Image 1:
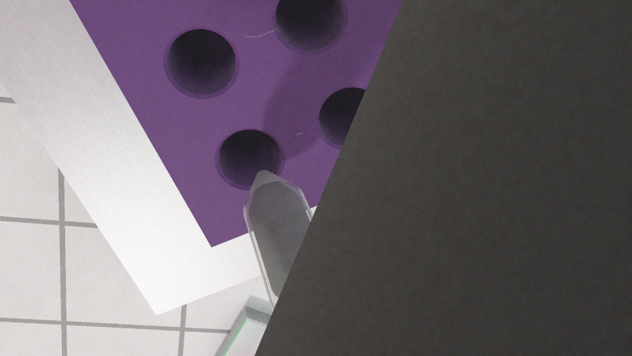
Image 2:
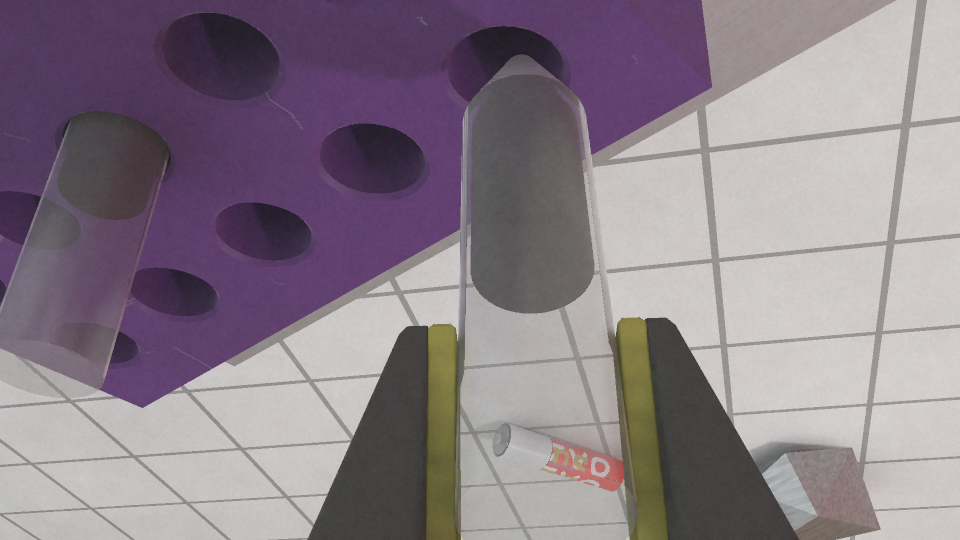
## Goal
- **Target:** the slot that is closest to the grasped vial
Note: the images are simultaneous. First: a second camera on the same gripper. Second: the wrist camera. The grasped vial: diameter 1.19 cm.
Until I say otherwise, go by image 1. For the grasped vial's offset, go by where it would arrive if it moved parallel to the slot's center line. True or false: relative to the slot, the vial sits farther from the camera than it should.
True
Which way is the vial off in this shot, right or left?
It's off to the right.
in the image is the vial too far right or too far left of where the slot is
too far right
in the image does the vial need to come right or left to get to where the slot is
left
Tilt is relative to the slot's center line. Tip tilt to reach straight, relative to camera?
6.7° away from the camera.
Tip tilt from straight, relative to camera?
6.7° toward the camera.
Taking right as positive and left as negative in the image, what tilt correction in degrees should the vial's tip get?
9.5°
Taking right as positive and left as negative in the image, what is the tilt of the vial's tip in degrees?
-9.5°
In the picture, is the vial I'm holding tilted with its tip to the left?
Yes
